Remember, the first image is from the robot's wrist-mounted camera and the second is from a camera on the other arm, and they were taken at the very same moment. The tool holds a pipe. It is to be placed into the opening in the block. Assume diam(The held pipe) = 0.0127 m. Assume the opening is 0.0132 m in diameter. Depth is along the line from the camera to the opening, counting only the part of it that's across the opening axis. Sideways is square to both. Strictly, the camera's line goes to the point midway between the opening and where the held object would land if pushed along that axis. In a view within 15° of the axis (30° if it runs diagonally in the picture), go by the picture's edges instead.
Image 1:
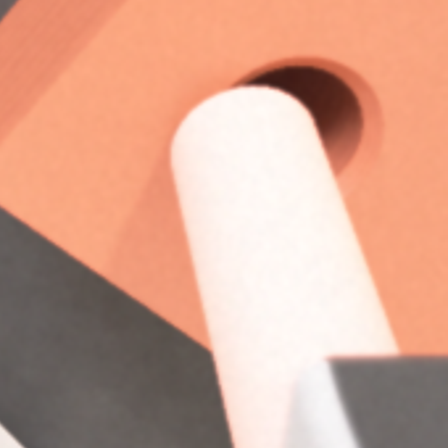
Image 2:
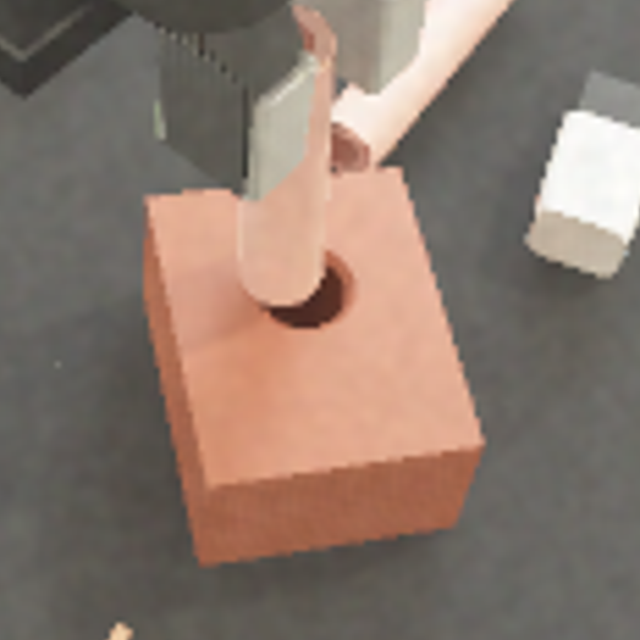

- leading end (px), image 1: x=243, y=150
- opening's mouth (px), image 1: x=292, y=141
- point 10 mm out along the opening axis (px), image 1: x=316, y=196
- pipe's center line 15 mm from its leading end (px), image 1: x=274, y=254
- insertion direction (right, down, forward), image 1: [0.00, -0.57, 0.82]
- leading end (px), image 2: x=280, y=268
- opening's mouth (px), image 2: x=304, y=287
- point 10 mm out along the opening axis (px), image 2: x=310, y=248
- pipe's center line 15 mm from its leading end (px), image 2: x=281, y=217
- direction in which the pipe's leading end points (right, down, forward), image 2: [0.04, 0.48, 0.88]
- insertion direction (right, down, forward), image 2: [-0.03, 0.56, 0.83]
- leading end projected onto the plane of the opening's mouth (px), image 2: x=280, y=272
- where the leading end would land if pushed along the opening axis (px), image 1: x=241, y=145

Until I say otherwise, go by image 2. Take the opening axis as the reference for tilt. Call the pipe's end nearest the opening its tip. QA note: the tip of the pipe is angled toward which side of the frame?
Right

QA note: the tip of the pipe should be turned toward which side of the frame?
Left

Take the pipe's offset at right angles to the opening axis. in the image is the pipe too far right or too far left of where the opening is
too far left

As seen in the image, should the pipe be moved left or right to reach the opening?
Right

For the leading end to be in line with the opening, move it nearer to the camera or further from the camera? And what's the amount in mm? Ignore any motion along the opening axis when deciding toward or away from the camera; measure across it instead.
2.0 mm nearer

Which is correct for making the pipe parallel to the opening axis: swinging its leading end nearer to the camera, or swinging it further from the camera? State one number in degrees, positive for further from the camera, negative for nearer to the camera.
-6
